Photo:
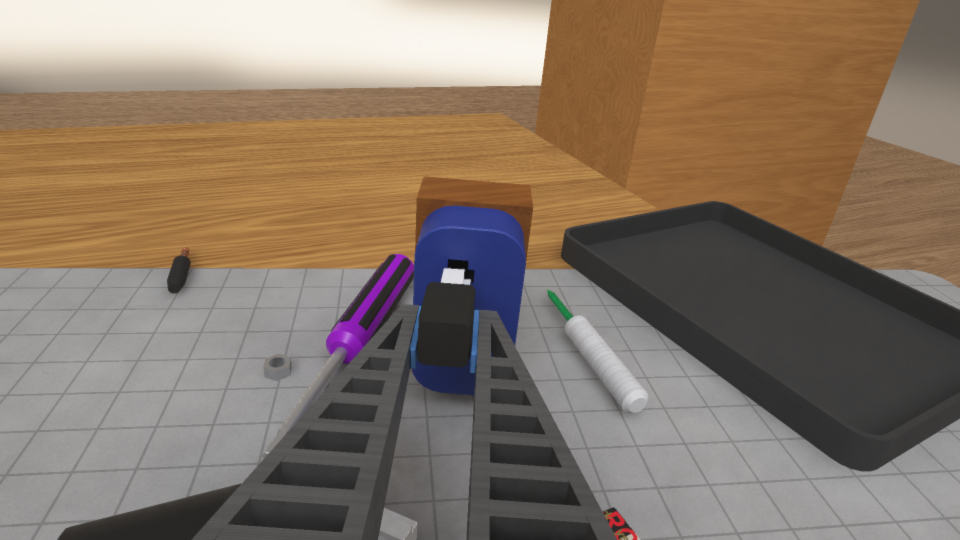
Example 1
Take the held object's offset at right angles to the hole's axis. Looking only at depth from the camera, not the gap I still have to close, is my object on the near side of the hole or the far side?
It's on the far side.

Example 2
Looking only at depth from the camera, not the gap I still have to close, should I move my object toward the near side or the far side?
Toward the near side.

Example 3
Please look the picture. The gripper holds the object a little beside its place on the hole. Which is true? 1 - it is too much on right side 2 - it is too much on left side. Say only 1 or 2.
2

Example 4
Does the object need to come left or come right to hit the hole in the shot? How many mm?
Right, 0.9 mm

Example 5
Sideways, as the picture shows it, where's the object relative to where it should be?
Too far left

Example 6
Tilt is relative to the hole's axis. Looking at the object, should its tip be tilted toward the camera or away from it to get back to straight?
toward

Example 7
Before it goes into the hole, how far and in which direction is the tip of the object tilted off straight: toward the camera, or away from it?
9° away from the camera
